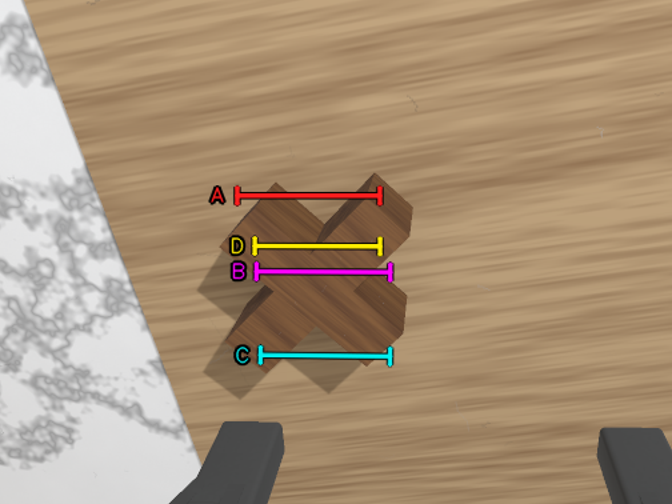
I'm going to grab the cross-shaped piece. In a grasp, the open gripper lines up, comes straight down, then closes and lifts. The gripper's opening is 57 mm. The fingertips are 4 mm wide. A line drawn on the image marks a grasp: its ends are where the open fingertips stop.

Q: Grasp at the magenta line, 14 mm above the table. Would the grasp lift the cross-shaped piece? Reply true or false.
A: true
